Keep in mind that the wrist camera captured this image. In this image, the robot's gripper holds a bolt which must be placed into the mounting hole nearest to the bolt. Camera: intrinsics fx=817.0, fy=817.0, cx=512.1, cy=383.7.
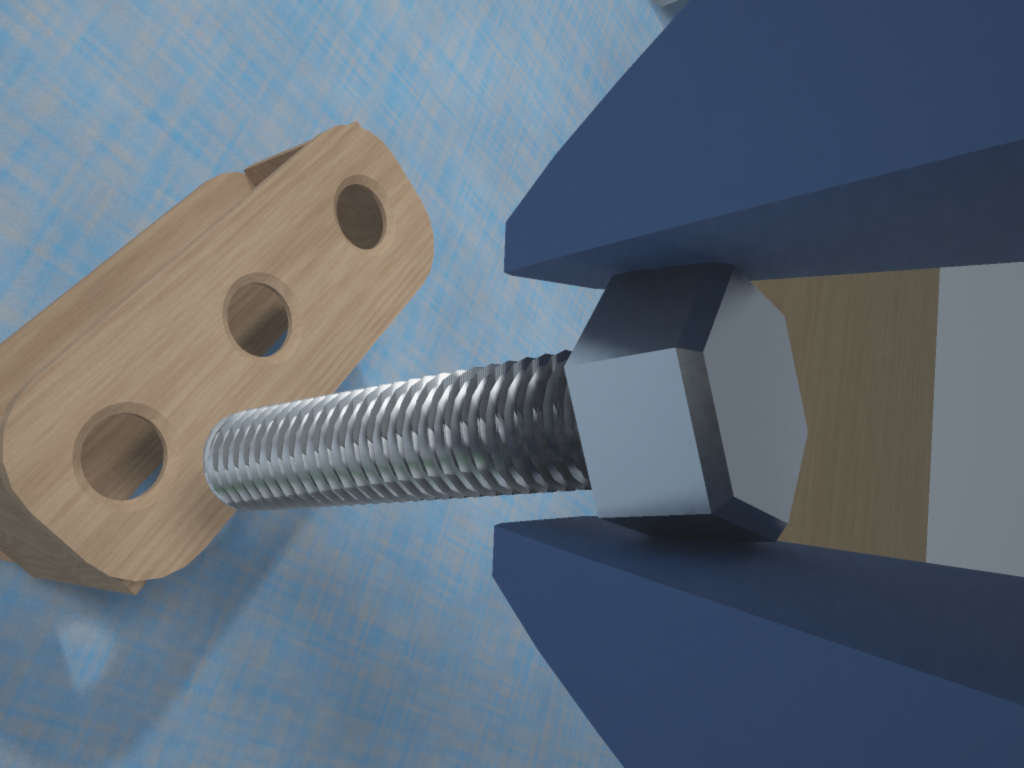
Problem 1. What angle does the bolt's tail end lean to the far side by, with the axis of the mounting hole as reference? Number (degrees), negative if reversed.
1
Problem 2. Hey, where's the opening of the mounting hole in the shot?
[129, 456]
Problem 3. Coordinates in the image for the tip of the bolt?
[246, 460]
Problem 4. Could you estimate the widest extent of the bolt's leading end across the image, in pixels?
93 px
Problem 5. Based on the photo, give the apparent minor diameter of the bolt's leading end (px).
80 px
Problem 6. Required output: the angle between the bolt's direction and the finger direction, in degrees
16 degrees
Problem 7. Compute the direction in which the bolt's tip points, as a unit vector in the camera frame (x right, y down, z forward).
[-0.79, 0.13, 0.60]
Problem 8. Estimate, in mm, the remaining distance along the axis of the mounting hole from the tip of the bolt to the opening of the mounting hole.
37.2 mm
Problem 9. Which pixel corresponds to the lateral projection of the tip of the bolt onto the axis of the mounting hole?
[246, 452]
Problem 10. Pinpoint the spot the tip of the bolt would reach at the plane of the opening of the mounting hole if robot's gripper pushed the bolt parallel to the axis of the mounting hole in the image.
[129, 464]
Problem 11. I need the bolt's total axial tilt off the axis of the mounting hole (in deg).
3 degrees
